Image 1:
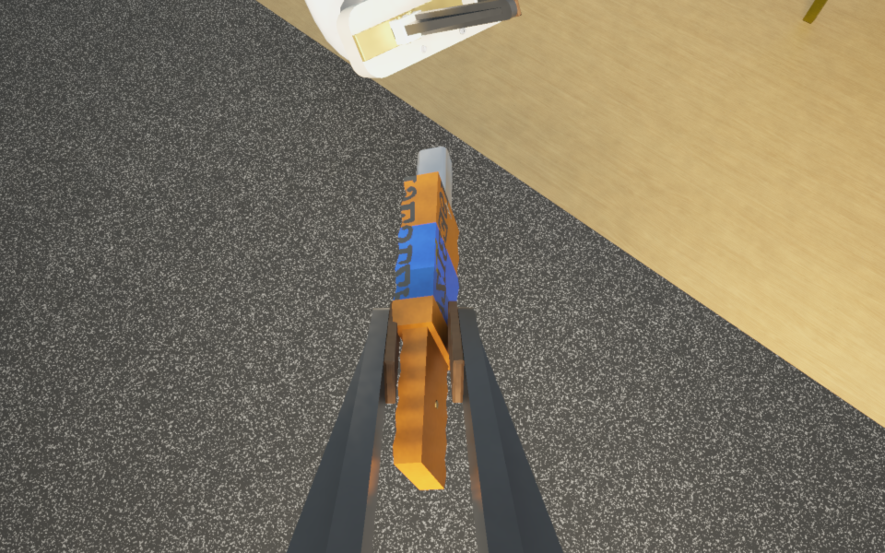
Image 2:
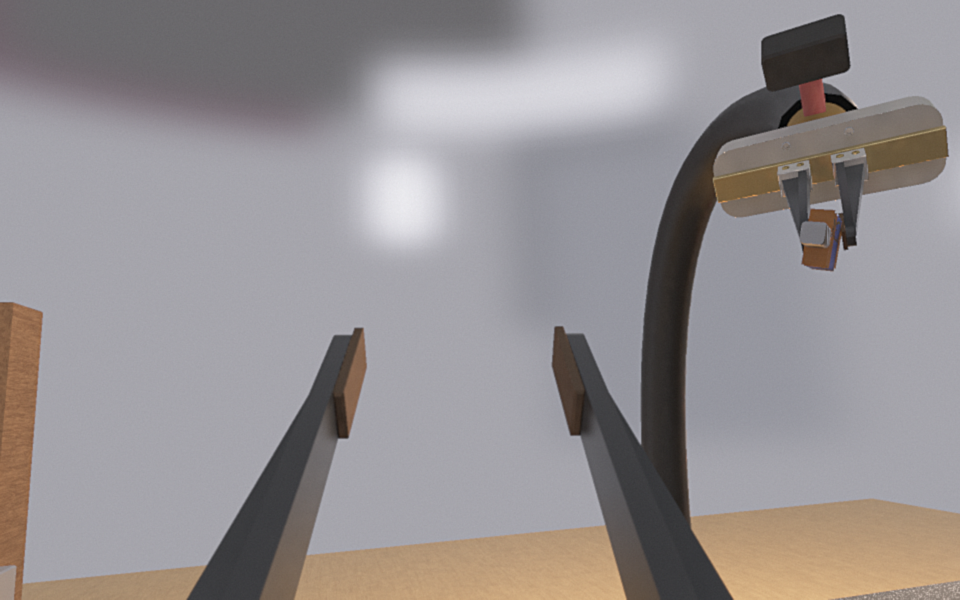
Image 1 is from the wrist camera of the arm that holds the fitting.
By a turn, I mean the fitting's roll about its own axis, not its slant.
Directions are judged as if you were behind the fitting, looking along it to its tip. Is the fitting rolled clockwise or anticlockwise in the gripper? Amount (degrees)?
15.8 deg anticlockwise
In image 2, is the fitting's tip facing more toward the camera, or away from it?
Toward
